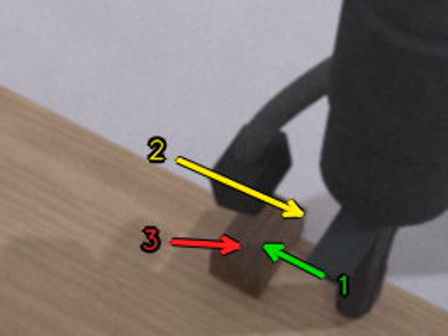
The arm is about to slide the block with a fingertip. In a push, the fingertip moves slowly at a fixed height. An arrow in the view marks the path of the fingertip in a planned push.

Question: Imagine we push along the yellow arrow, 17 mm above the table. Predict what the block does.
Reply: It slides, and turns clockwise by about 55° (seen from above).
